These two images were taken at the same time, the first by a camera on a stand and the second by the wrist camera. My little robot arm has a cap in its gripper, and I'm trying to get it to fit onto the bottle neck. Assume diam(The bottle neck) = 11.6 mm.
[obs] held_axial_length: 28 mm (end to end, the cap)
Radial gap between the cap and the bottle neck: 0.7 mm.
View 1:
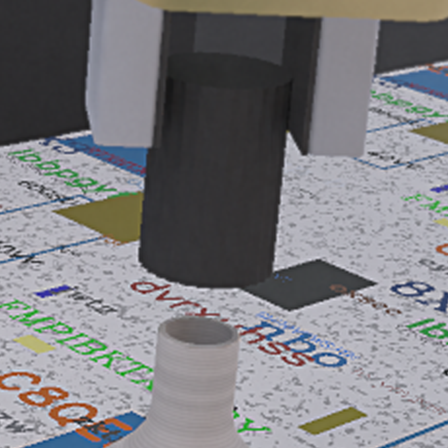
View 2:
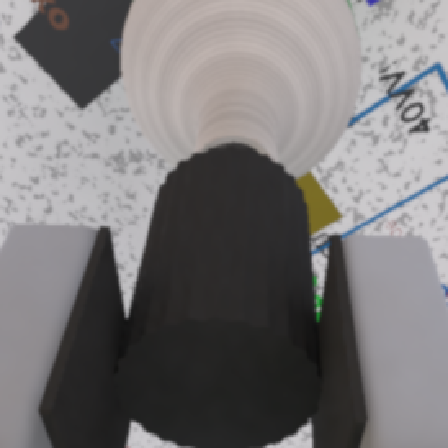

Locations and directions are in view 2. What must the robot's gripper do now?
It's lined up and straight, so slide it straight on.
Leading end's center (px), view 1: (205, 263)
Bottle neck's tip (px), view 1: (199, 331)
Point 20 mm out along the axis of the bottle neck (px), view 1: (211, 195)
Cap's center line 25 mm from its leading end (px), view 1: (221, 90)
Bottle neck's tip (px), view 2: (234, 176)
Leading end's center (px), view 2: (231, 218)
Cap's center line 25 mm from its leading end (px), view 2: (220, 371)
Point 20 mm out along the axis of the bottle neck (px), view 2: (228, 270)
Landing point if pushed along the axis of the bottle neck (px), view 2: (234, 176)
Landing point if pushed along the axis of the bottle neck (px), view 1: (199, 331)
